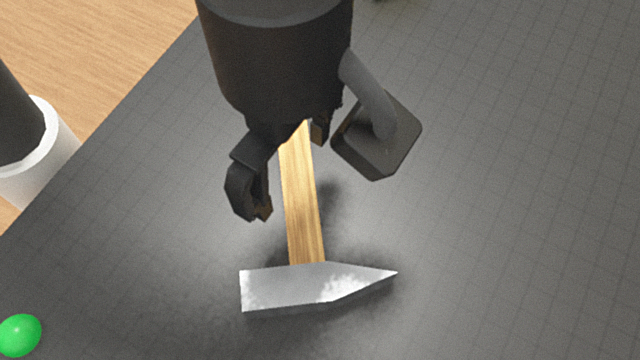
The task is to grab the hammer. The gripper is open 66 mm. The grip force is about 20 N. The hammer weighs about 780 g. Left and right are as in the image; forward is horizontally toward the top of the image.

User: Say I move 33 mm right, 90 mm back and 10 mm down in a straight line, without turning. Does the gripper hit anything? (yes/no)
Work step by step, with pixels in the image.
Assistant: Path of the gripper's tip: (292, 175) to (336, 291)
Height above the table: 59 mm to 49 mm
Nothing is in the way.
Answer: no
